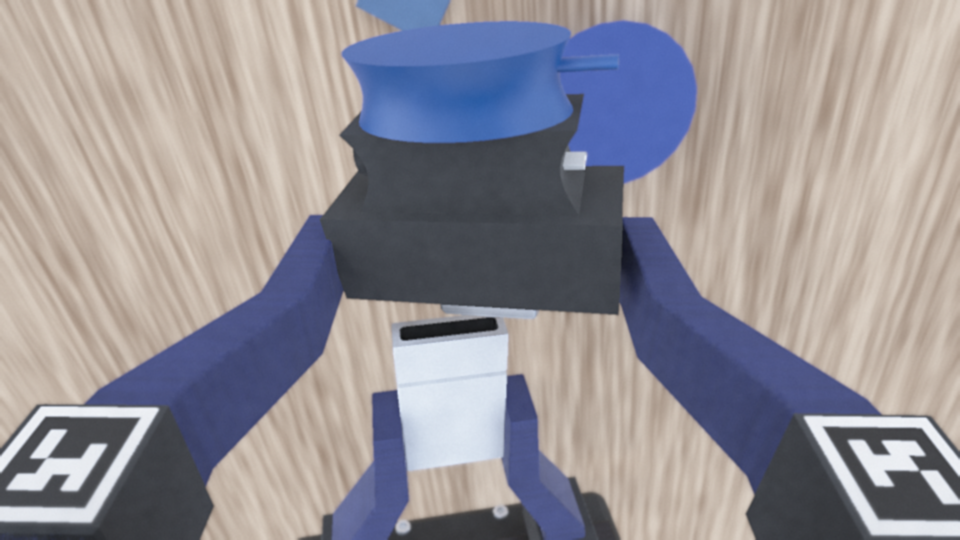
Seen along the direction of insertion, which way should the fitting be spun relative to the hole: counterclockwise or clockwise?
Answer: It should be spun counterclockwise.
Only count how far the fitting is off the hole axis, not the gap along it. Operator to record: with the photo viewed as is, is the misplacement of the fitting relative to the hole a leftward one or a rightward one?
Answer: Rightward
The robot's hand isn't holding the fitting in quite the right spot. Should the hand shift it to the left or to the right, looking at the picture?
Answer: It should shift it to the left.
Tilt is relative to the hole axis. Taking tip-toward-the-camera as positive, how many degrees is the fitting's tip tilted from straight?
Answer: -2.7 degrees
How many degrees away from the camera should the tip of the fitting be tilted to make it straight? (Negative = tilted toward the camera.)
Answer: -2.7°
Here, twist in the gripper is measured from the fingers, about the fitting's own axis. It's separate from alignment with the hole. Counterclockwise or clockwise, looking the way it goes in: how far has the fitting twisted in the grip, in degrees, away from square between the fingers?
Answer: clockwise, 12.1 degrees
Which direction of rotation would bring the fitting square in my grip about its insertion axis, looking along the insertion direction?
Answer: Counterclockwise
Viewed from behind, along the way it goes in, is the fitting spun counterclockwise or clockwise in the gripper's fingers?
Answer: clockwise
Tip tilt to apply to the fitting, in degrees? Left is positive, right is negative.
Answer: +6.8°
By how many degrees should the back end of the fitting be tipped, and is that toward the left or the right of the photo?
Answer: 6.8°, toward the right.
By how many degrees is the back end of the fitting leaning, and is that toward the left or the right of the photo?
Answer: 6.8°, toward the left.
